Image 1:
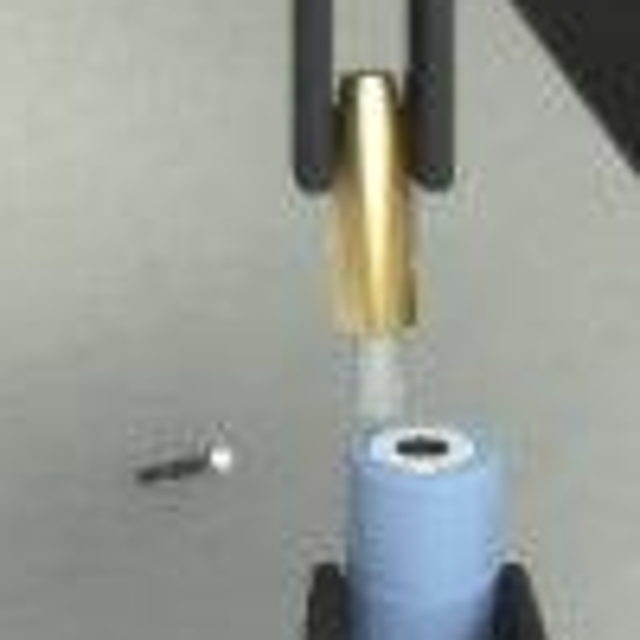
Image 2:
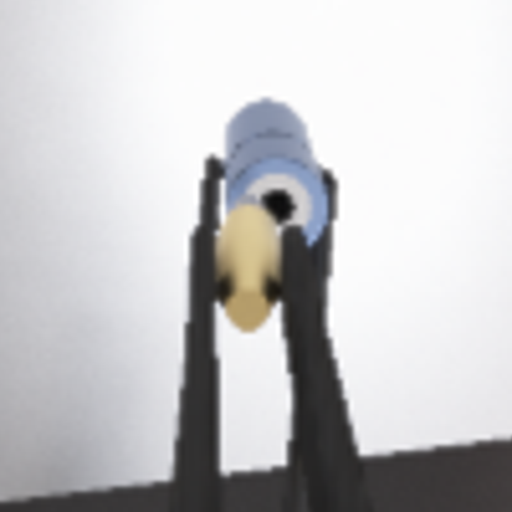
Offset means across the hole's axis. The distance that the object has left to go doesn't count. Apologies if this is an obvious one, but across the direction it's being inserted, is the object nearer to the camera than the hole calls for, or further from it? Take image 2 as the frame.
nearer
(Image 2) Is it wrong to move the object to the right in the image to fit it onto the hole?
No
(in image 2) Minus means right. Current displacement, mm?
4.7 mm
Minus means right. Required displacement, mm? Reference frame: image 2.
-4.7 mm
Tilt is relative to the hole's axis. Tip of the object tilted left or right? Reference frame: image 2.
Right
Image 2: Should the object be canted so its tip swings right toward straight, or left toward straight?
Left
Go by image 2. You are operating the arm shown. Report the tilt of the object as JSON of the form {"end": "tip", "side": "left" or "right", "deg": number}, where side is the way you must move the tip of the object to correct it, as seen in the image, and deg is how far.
{"end": "tip", "side": "left", "deg": 2}
